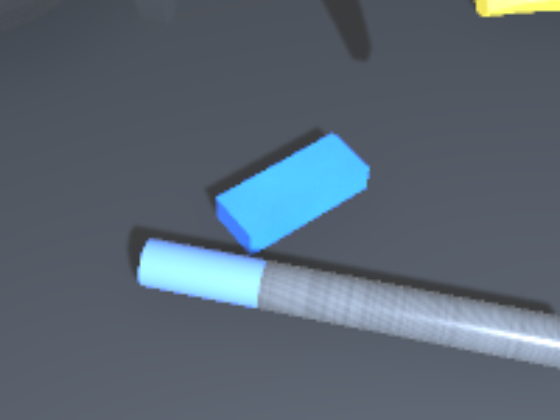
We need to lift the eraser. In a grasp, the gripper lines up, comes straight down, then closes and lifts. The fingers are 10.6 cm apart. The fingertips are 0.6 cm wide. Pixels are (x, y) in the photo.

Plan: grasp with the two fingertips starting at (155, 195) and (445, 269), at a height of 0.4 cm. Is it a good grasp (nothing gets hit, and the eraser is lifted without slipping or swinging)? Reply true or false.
true
